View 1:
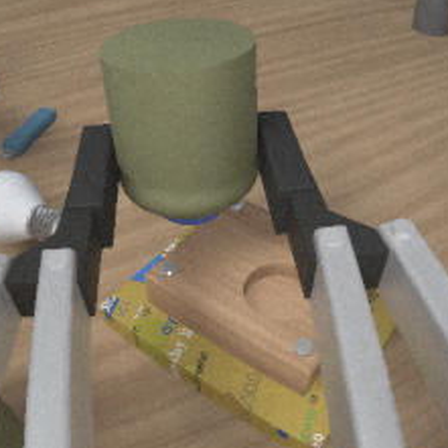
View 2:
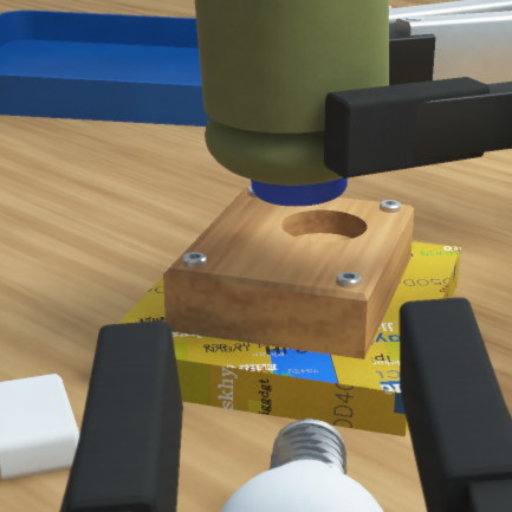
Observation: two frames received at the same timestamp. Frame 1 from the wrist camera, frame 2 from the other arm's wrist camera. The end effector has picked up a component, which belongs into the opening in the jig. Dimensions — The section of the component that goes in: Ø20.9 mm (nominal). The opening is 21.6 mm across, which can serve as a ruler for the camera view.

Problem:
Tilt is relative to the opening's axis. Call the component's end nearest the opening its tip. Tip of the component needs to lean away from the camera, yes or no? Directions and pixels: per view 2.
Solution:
No

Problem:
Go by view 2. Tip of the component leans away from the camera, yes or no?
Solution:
Yes

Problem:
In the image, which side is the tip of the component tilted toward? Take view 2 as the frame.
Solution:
Right

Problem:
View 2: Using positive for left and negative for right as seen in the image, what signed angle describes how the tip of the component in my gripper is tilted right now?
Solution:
-3°

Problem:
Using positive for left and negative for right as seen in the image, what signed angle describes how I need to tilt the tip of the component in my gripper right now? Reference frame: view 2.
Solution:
3°

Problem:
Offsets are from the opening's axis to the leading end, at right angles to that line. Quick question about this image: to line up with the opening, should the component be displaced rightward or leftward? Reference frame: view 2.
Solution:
It should be displaced rightward.

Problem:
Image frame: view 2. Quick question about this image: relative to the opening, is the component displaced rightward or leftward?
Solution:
It's displaced leftward.

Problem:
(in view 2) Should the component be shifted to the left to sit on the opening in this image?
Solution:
No

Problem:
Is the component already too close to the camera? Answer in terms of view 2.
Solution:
Yes
